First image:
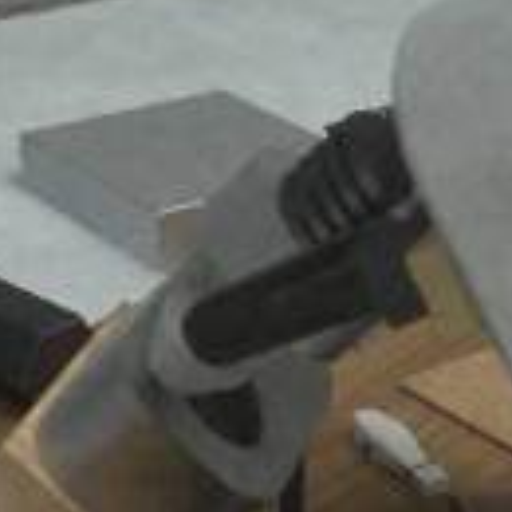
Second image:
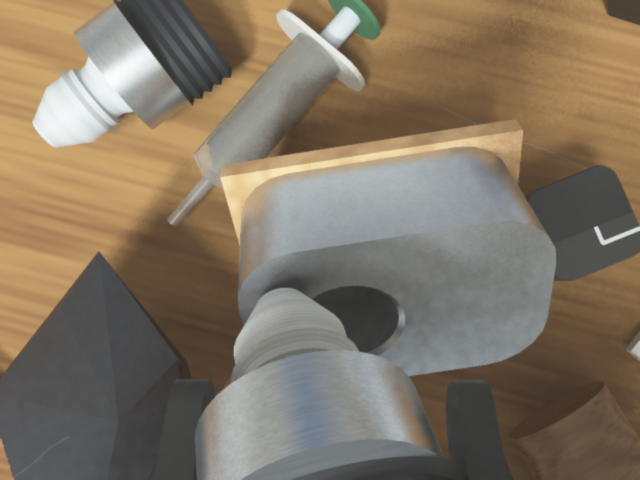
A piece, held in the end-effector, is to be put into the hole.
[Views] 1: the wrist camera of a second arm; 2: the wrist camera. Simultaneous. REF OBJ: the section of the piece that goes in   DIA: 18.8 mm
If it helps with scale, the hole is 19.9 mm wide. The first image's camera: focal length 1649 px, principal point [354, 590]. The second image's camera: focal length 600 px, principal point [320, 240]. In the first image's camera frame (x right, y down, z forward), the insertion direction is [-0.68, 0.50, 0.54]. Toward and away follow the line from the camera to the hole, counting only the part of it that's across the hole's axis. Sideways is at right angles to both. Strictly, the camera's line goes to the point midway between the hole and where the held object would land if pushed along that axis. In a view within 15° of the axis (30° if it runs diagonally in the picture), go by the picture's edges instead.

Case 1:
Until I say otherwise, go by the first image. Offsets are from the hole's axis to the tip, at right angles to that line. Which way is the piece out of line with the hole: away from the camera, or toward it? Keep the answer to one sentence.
It is out of line toward the camera.
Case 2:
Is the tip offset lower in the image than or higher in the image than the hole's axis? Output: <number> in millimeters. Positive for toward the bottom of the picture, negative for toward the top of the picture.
-9.3
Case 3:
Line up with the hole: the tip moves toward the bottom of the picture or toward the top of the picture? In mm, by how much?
9.3 mm down
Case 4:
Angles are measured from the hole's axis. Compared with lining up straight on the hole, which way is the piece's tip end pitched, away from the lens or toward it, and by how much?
Toward the lens, 7.6°
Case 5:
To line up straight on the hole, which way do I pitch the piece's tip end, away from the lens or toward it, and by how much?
Away from the lens, 7.6°
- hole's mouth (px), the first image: [224, 397]
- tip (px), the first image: [169, 374]
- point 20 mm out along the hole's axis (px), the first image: [299, 332]
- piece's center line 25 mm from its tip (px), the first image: [272, 281]
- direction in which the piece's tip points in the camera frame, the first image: [-0.72, 0.55, 0.42]
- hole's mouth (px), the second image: [349, 326]
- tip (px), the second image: [281, 306]
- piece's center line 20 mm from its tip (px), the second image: [302, 398]
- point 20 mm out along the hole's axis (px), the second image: [363, 415]
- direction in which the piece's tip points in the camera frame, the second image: [-0.21, -0.62, 0.76]
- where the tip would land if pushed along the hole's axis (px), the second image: [281, 295]
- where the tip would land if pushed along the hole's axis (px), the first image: [159, 383]
